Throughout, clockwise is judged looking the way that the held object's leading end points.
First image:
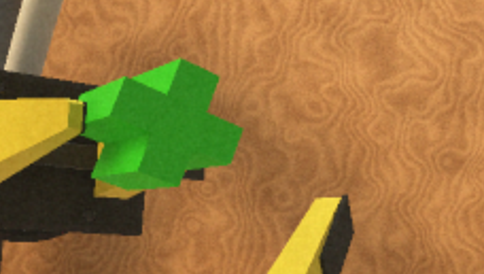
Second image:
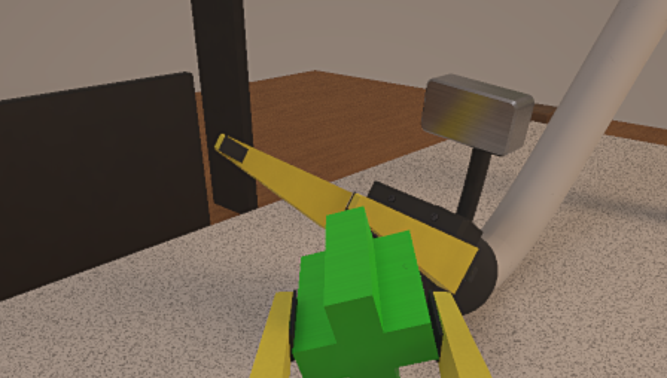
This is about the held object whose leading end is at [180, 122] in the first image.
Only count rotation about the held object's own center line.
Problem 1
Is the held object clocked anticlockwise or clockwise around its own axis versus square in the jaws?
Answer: anticlockwise
